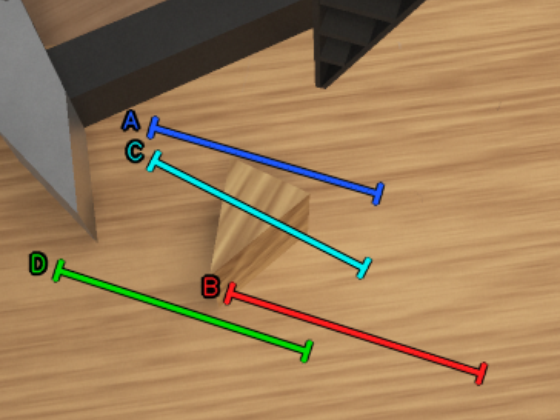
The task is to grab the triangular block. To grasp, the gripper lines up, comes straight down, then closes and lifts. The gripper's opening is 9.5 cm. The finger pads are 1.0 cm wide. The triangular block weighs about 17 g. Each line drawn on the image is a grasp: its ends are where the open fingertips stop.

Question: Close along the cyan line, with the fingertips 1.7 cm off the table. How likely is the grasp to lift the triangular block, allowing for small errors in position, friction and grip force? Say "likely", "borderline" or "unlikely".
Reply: likely
